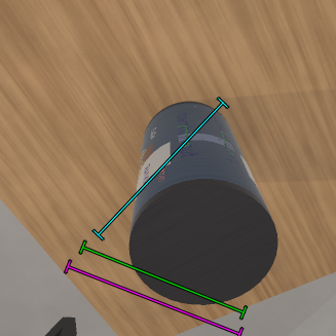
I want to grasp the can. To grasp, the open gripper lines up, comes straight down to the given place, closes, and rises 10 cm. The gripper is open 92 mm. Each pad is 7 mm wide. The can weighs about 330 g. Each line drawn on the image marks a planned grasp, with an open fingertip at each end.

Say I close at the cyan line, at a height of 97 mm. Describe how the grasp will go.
It slips out as the fingers close.
